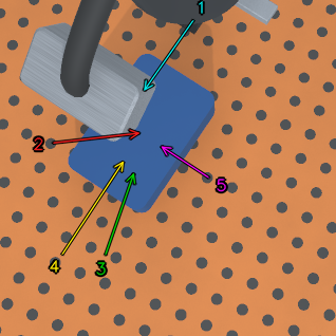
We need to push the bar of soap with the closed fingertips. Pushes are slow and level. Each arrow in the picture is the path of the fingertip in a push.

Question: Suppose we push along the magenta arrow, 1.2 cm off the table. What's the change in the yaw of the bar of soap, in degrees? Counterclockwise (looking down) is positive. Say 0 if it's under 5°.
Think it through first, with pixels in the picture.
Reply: The push goes from (208, 177) to (162, 147).
In the picture, it goes mostly left.
The center of mass is at (144, 134).
The push's line passes through the center of mass.
Pushing left, through the center of mass, slides it with almost no turn.
Answer: 0
